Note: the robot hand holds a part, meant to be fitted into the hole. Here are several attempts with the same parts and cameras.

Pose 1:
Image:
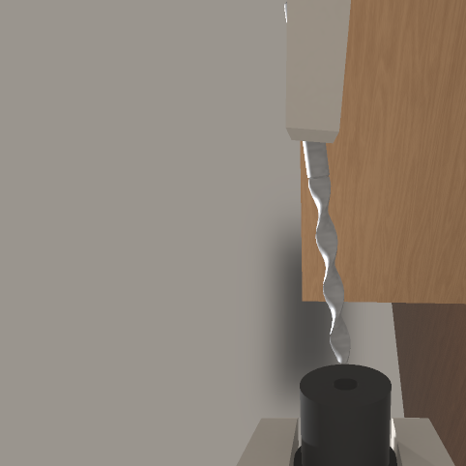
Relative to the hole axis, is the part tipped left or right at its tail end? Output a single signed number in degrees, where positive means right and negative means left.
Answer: -7

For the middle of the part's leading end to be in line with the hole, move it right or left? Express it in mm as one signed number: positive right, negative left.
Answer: 0.5

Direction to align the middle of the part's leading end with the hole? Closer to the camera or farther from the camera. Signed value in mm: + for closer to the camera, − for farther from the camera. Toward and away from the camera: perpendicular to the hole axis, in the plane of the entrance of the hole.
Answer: 1.3
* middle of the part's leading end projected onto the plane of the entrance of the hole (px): (342,380)

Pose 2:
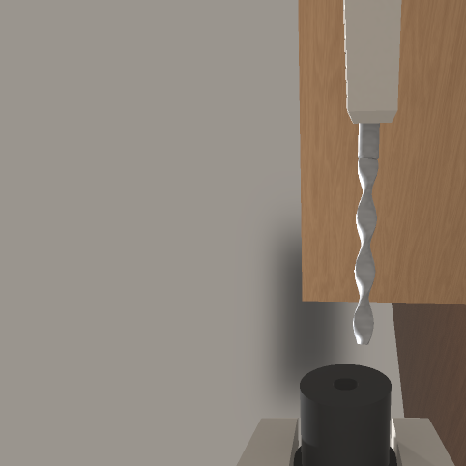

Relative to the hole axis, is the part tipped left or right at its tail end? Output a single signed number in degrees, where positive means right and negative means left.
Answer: 1

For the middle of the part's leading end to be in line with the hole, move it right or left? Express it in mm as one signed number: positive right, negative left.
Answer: -2.7

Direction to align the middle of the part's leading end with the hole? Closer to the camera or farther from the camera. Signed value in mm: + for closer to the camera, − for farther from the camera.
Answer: -0.2
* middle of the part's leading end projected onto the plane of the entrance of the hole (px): (362,385)

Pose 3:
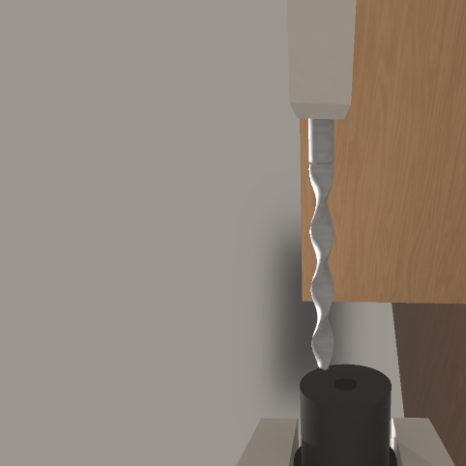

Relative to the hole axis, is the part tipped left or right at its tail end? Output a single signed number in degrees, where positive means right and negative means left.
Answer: 0

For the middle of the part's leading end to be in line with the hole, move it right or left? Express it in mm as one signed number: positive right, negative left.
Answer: 3.5

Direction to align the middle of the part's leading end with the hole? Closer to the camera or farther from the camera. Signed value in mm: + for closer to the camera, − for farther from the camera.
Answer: -5.8
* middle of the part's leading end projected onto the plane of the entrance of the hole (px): (323,402)

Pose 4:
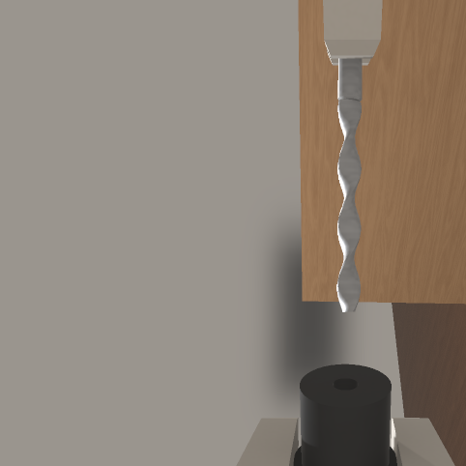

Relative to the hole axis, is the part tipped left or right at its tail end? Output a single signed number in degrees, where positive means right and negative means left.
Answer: 0

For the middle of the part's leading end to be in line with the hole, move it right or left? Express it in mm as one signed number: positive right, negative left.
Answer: -0.4

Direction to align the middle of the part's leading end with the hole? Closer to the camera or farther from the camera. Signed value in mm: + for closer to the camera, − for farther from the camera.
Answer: -8.5
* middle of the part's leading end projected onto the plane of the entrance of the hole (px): (348,411)

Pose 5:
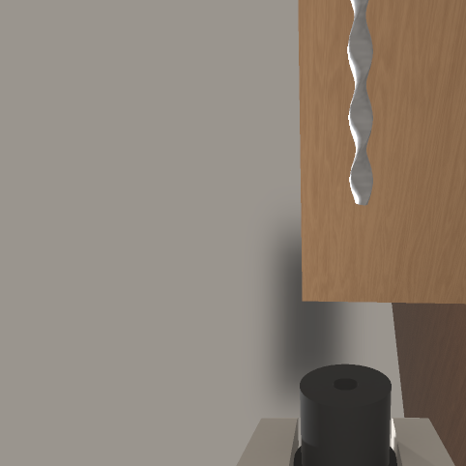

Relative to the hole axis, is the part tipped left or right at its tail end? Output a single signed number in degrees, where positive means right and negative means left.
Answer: -1

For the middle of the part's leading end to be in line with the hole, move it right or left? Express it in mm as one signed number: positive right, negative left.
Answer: -2.2

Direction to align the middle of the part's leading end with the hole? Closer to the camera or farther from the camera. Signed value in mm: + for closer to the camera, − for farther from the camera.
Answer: -1.4
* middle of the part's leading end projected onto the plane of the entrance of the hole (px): (359,388)

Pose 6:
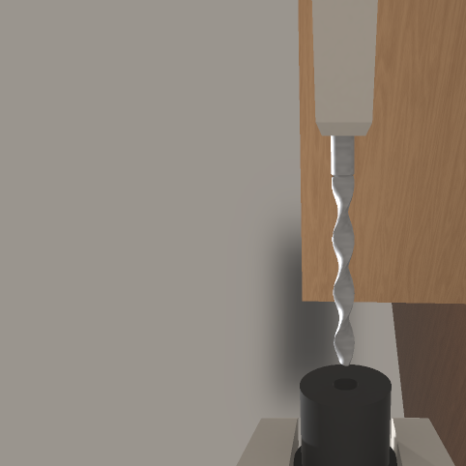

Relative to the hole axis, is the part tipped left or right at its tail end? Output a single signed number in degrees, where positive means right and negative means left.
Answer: -1

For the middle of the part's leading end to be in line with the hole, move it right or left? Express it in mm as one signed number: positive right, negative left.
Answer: 0.2

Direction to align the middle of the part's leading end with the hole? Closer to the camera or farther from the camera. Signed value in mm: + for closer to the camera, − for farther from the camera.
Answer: 0.0
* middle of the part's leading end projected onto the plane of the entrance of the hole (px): (344,384)

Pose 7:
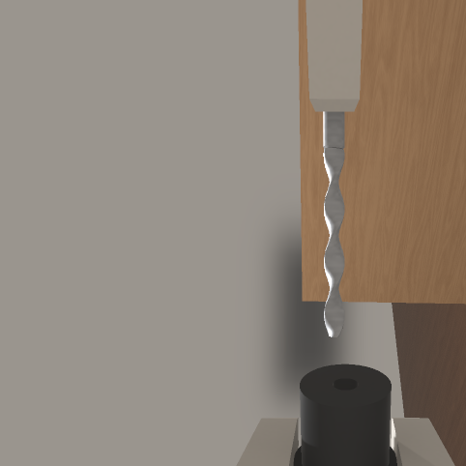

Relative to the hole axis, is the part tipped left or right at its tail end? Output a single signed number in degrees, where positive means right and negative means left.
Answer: 0

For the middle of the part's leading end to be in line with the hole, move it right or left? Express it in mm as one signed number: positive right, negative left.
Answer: 1.8

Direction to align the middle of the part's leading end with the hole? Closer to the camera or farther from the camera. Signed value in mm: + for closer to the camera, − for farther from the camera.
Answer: -0.2
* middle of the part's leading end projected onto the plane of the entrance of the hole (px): (334,384)

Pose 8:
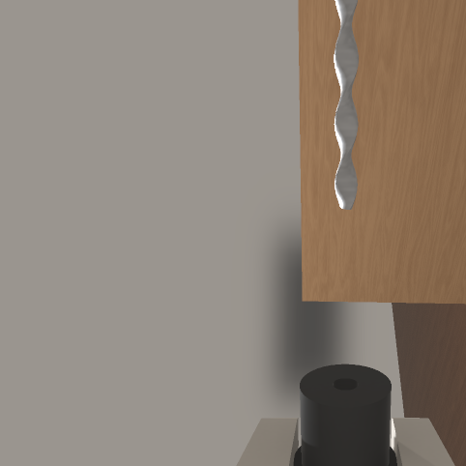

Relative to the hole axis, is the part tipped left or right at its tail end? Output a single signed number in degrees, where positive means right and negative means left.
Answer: 0

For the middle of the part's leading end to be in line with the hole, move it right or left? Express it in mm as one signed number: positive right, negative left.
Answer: 0.0

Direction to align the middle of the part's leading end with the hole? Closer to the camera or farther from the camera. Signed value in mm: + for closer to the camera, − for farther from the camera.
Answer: 0.0
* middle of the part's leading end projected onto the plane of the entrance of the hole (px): (345,384)
